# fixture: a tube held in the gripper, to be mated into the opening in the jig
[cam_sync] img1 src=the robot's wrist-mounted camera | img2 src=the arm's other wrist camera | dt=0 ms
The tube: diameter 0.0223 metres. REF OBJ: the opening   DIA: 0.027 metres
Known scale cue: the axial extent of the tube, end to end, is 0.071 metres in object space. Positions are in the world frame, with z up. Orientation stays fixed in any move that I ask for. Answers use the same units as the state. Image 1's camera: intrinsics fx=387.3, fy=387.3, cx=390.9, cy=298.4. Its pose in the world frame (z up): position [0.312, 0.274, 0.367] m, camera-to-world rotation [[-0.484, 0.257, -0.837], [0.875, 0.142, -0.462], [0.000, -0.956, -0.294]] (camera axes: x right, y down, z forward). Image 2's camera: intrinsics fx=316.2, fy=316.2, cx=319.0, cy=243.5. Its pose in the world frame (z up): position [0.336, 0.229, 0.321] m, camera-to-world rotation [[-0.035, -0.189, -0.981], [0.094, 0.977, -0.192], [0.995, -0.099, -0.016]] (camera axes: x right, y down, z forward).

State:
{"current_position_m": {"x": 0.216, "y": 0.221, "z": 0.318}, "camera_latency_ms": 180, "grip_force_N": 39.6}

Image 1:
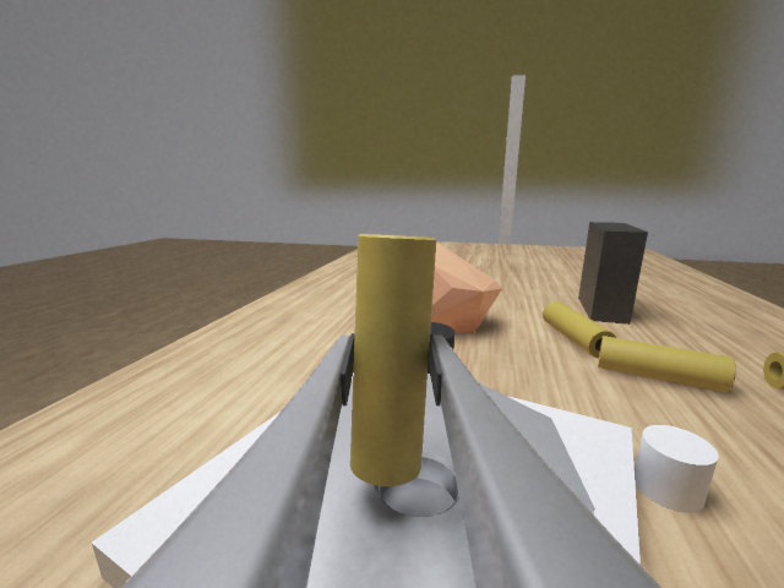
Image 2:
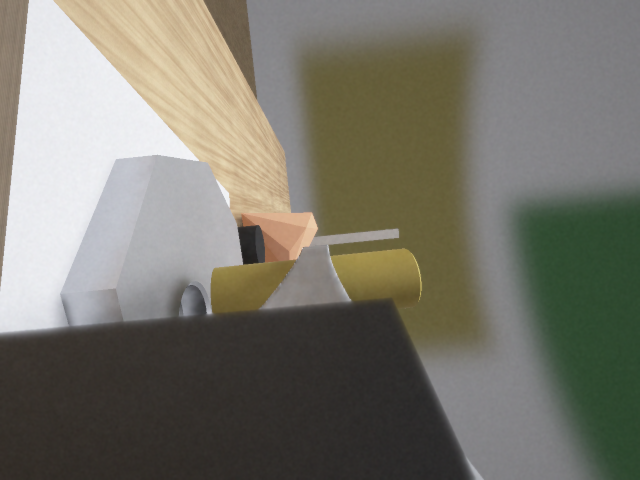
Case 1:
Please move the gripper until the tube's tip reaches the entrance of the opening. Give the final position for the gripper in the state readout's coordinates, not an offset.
{"x": 0.205, "y": 0.228, "z": 0.306}
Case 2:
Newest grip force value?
39.6 N
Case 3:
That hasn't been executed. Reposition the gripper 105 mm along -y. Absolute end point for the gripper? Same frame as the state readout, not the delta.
{"x": 0.216, "y": 0.116, "z": 0.318}
